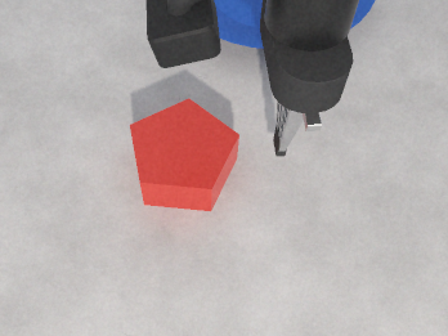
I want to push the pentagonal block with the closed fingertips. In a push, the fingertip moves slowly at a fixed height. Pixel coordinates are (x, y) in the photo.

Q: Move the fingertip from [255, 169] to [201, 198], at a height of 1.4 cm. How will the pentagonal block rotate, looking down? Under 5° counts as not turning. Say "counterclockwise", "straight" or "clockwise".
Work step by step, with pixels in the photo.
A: In the photo, it goes mostly left.
The center of mass is at [182, 157].
The push's line passes below the center of mass.
Pushing left, below the center of mass, turns it clockwise.
Answer: clockwise
